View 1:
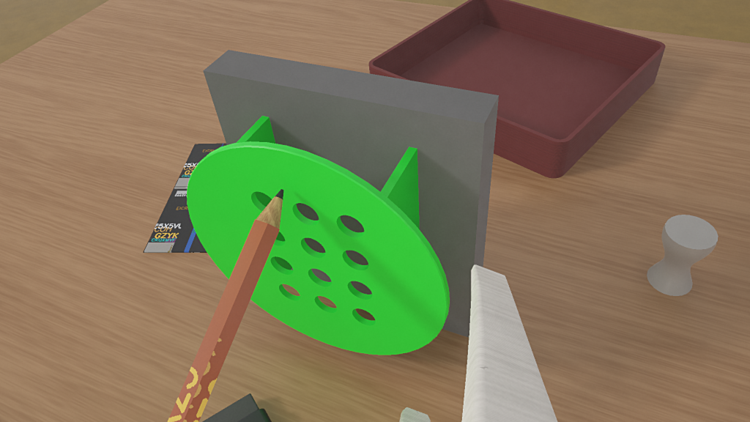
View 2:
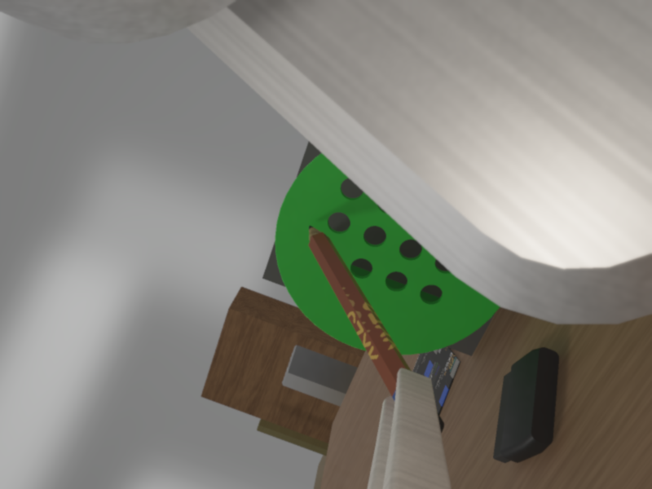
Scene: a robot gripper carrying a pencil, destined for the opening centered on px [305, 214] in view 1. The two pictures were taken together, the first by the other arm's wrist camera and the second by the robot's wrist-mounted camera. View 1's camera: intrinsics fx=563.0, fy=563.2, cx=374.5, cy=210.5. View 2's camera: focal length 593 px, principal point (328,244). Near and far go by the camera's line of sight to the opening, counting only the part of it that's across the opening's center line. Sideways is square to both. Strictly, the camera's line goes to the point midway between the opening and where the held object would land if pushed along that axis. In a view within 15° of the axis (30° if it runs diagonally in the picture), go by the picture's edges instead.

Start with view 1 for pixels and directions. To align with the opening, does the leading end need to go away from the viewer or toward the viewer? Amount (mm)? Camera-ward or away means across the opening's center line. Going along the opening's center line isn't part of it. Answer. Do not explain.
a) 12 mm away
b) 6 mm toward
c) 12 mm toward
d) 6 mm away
d

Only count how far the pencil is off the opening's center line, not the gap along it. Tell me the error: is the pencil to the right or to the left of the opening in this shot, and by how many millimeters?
To the left, 11 millimeters

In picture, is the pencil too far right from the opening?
No

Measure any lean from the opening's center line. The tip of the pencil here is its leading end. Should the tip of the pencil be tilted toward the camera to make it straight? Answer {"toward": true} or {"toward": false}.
{"toward": false}

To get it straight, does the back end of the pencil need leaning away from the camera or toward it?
Toward the camera

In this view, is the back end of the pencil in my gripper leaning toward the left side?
No

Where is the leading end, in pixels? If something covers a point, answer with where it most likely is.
(282,189)

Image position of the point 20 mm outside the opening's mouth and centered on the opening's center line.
(274,257)

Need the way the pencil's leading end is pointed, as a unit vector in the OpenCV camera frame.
[0.35, -0.91, 0.22]

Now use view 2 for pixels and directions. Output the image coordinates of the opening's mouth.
(338,223)

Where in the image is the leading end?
(310,226)

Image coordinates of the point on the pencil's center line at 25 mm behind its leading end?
(328,258)

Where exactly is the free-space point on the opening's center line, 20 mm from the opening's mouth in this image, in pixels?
(333,240)

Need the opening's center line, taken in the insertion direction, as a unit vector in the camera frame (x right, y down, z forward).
[0.13, -0.39, 0.91]

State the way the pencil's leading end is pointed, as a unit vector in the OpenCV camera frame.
[-0.32, -0.53, 0.78]

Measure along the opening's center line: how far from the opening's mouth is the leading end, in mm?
2 mm

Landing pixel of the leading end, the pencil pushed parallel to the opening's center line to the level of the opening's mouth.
(310,224)

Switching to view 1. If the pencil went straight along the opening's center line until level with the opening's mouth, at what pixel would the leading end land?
(285,185)

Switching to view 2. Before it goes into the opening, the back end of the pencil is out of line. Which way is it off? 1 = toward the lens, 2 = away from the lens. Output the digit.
2

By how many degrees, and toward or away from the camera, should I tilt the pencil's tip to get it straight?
2 degrees, away from the camera.
